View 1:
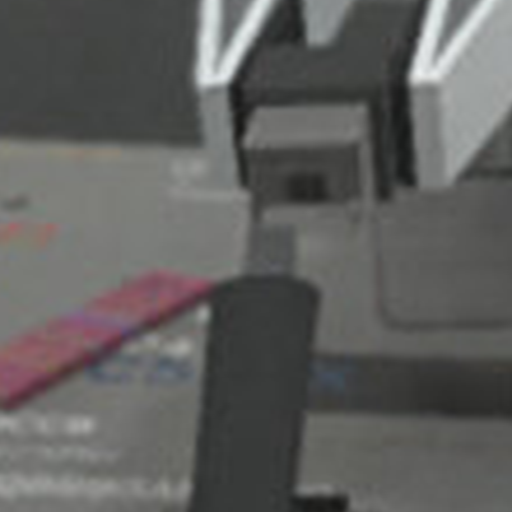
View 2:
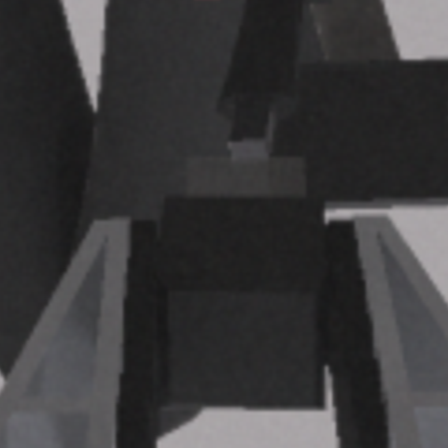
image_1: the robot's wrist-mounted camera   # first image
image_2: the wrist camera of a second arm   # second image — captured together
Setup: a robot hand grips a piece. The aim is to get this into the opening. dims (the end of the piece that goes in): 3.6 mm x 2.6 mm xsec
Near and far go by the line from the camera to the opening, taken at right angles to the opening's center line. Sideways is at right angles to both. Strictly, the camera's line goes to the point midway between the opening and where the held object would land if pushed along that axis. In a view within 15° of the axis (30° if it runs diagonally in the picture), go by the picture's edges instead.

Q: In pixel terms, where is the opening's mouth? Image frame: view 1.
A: (304,190)
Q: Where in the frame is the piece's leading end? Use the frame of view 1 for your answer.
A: (272,238)
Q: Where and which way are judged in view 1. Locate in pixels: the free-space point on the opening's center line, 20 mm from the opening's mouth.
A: (271,293)
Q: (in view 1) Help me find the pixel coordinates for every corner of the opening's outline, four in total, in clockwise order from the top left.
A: (279,176), (325,174), (328,205), (283,207)
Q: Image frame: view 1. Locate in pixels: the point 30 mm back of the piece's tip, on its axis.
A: (245,476)
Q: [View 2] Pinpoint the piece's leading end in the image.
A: (248,151)
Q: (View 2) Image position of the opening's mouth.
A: (246,202)
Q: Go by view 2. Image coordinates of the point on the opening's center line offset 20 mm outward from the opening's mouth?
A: (249,106)
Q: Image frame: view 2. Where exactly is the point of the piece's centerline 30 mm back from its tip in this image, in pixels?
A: (273,10)
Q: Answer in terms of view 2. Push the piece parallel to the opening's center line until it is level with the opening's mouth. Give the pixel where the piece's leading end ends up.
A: (246,235)
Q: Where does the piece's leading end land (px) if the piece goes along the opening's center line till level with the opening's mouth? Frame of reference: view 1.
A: (300,156)
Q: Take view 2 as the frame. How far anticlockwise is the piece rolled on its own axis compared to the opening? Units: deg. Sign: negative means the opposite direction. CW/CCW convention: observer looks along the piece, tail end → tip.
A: -6
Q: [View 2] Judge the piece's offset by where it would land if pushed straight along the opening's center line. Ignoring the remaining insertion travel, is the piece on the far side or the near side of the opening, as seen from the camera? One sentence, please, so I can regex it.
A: It is on the far side.
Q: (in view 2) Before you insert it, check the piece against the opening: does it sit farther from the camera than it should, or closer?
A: Farther
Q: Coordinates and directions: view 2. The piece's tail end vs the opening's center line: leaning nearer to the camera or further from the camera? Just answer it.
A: nearer
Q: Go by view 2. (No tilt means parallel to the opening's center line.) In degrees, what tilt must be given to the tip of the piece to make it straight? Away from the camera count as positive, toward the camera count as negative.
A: -6°
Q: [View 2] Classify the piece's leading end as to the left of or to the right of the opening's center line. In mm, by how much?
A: right, 0.1 mm
